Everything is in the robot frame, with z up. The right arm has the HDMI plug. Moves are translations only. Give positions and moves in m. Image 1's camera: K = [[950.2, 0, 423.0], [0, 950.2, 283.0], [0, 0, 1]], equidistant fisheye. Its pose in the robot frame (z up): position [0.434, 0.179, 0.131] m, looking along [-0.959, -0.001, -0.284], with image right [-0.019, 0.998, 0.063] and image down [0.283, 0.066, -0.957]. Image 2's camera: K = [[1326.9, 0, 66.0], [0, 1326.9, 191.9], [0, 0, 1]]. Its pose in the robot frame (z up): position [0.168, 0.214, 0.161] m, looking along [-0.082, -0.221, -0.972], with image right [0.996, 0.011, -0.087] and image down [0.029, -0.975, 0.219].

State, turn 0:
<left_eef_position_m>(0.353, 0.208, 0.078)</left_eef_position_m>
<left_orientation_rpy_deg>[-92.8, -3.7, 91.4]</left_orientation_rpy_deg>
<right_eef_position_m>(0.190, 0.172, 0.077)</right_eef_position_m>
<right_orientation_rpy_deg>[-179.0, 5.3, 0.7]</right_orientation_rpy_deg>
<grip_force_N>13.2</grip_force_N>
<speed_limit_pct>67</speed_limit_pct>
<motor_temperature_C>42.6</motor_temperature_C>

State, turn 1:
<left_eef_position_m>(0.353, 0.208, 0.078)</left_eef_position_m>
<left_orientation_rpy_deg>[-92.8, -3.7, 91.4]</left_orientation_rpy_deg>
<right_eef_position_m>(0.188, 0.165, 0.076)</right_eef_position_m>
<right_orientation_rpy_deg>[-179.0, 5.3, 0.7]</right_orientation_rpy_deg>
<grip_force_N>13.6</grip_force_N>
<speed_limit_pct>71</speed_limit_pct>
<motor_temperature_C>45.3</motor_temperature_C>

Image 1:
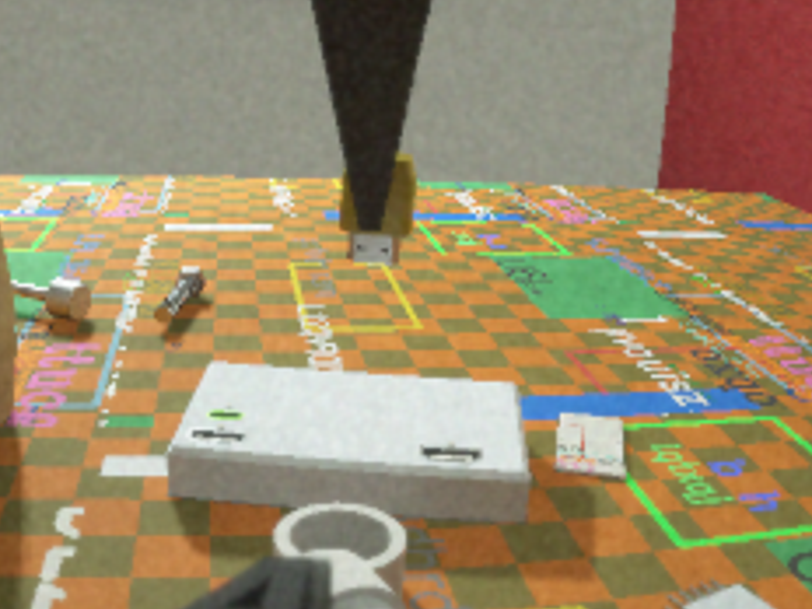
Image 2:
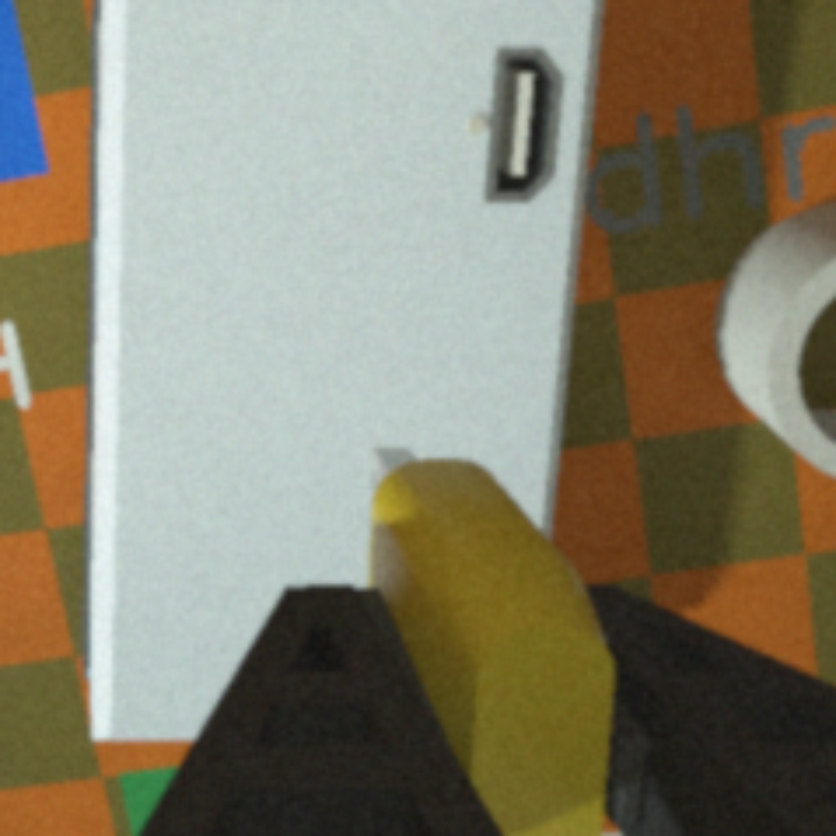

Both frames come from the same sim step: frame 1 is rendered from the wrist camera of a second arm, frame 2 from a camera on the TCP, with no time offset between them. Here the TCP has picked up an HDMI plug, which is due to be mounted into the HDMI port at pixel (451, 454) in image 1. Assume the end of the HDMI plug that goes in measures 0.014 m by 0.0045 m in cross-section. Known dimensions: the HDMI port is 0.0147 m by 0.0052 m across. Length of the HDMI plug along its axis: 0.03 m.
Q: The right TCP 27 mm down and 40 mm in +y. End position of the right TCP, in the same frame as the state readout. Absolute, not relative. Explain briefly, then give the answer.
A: Now at (0.188, 0.165, 0.076)
Move by (0.000, 0.040, -0.027)
x: 0.188 + 0.000 = 0.188
y: 0.165 + 0.040 = 0.205
z: 0.076 - 0.027 = 0.049
So: (0.188, 0.205, 0.049)

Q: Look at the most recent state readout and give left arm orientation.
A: [-92.8, -3.7, 91.4]
